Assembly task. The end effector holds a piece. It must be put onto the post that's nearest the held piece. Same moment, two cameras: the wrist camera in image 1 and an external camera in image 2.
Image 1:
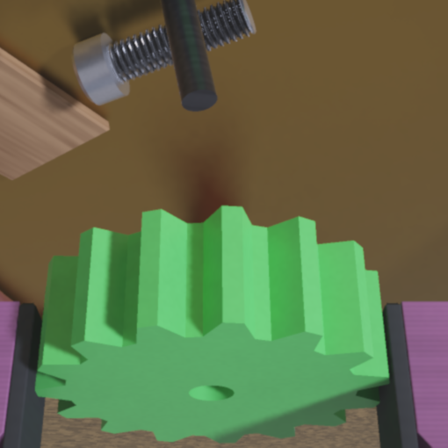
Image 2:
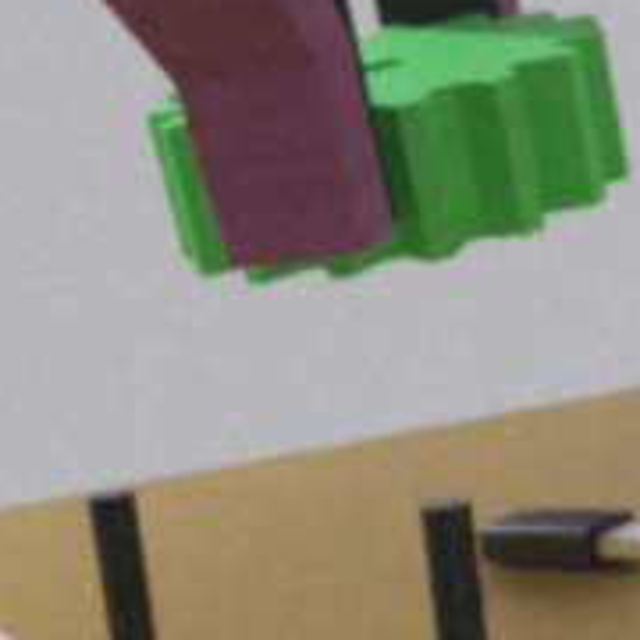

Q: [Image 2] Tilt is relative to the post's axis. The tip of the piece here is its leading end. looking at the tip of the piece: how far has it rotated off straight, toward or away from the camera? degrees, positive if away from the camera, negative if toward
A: +9°

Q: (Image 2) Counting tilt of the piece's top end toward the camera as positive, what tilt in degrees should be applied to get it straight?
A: -9°

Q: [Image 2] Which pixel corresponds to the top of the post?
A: [445, 503]

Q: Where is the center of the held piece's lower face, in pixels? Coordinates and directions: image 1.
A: [211, 290]

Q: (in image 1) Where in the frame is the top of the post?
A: [199, 100]

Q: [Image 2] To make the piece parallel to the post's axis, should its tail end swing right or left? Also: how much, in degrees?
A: right, 5°

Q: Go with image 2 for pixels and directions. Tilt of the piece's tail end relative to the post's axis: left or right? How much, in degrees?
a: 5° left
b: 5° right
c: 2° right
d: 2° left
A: a

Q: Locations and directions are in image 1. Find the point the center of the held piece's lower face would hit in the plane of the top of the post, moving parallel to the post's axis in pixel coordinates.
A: [174, 109]

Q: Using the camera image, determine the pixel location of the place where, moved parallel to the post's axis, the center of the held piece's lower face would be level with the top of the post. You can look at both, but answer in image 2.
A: [445, 511]

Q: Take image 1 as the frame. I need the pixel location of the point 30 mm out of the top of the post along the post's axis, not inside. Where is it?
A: [240, 284]

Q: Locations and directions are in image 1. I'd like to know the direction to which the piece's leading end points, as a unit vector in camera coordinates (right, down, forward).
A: [0.00, -0.86, 0.52]

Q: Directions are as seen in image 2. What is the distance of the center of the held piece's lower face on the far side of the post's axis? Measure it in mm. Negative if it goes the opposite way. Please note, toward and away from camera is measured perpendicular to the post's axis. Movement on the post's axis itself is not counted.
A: -4.0

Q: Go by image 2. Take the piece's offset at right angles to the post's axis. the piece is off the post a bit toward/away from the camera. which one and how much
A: toward, 4.0 mm

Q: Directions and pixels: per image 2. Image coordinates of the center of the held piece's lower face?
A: [408, 210]

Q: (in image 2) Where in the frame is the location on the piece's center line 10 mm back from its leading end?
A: [385, 109]

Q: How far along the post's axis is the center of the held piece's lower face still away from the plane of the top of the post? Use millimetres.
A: 29.7 mm

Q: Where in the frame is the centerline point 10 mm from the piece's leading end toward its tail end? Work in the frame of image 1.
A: [211, 362]

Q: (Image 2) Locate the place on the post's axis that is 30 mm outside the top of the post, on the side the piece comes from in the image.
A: [408, 205]
